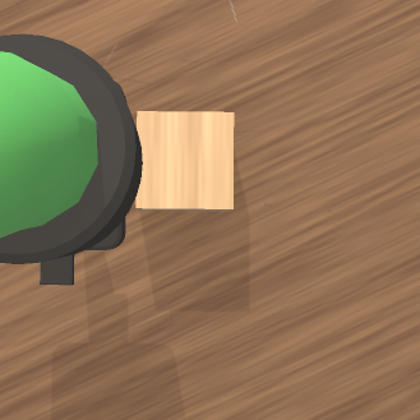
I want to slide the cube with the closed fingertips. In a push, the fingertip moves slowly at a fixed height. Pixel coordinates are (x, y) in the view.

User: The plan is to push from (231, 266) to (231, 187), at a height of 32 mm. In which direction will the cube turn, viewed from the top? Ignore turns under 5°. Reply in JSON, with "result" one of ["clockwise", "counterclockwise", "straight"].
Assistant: {"result": "counterclockwise"}
